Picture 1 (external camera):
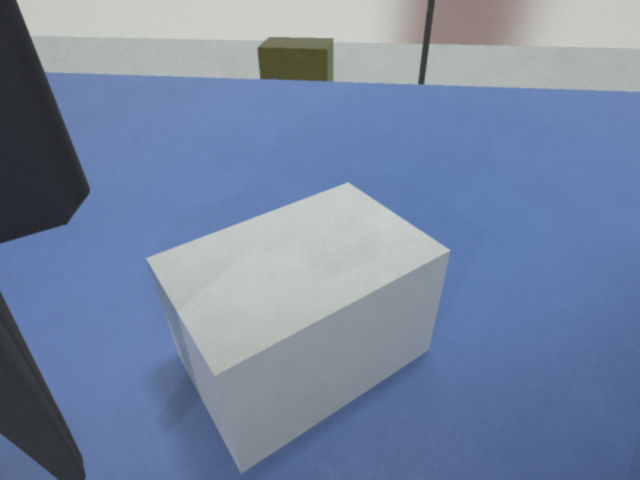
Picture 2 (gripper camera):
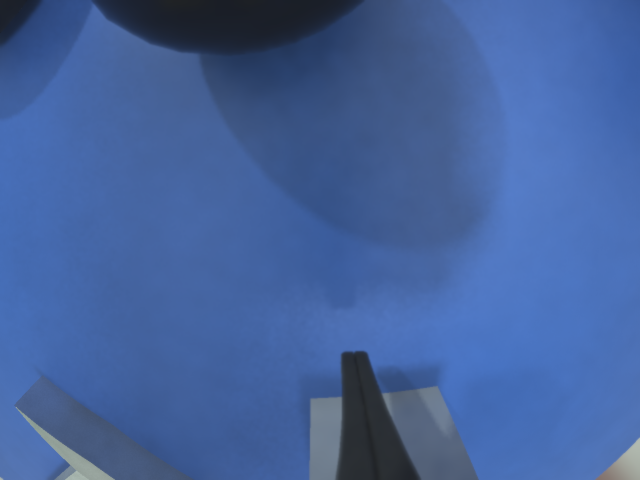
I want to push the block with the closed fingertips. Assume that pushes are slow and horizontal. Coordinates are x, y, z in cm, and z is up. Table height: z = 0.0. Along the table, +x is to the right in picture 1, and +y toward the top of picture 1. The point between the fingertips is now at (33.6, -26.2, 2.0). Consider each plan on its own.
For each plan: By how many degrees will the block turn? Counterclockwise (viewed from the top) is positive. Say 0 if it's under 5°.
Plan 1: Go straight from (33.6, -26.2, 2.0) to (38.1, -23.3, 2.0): 7
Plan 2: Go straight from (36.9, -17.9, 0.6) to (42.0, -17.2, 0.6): -17
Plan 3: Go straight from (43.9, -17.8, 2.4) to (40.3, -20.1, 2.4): 0
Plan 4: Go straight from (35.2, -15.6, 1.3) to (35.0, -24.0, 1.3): 29
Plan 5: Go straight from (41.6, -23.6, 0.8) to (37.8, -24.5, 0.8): -12
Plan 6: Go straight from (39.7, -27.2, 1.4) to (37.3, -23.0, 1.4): -24
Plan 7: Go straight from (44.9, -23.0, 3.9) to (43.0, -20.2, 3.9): 13
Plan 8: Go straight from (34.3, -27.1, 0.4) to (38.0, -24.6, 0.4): 7
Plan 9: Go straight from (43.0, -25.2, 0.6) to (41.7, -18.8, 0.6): 37
